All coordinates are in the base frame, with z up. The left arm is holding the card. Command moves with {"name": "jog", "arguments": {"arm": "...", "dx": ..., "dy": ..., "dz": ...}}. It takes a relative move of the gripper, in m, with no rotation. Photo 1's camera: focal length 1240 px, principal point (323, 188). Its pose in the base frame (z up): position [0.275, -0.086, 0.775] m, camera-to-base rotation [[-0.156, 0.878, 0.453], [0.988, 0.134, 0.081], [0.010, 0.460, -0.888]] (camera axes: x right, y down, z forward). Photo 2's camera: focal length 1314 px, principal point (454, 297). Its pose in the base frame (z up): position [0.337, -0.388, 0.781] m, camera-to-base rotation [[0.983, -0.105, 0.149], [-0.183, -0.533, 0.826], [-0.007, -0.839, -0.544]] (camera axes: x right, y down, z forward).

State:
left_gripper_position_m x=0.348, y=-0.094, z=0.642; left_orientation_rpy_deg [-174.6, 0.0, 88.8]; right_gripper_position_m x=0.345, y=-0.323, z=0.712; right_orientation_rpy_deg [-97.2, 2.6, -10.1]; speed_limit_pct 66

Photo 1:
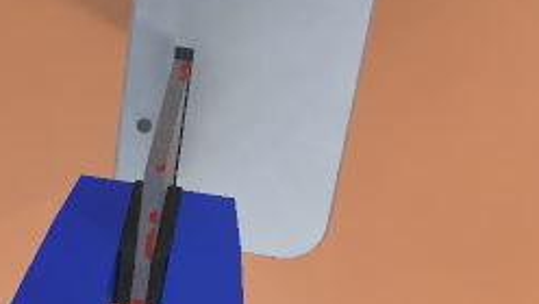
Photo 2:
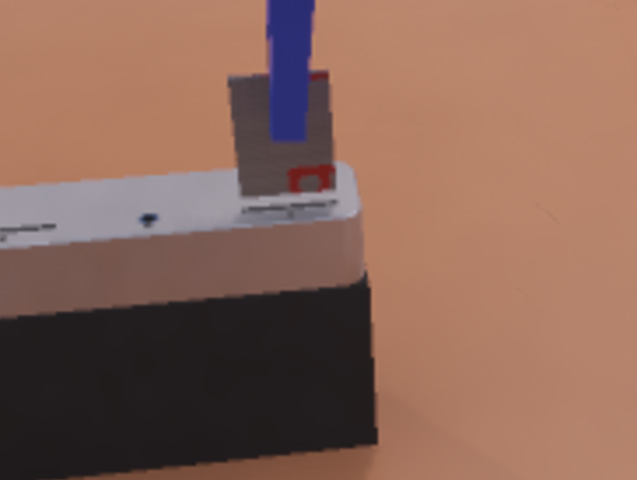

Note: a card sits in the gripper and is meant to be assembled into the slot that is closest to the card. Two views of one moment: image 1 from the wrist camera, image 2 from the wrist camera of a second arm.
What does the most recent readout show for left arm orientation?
[-174.6, 0.0, 88.8]
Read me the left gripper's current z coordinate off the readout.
0.642
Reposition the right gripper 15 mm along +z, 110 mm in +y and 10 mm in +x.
{"name": "jog", "arguments": {"arm": "right", "dx": 0.010, "dy": 0.110, "dz": 0.015}}
